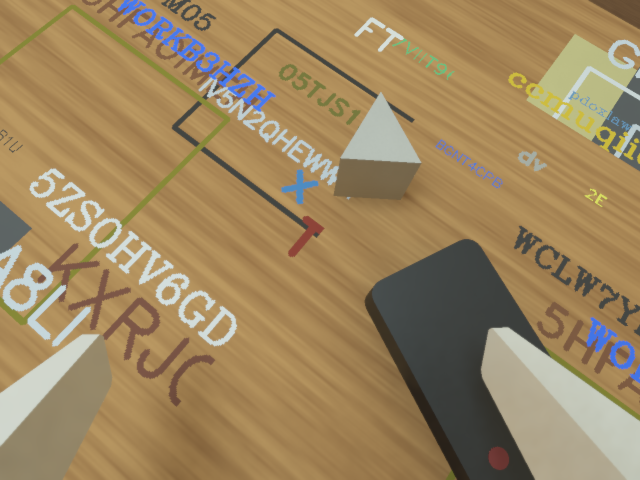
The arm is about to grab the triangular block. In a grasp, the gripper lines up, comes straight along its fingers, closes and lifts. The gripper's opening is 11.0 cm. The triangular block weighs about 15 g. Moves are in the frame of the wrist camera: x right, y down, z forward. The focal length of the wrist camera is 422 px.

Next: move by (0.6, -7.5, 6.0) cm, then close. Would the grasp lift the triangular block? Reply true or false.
true

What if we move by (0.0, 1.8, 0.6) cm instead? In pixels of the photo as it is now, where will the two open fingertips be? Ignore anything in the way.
(118, 410) and (476, 401)

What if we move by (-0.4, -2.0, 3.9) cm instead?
(149, 276) and (435, 274)
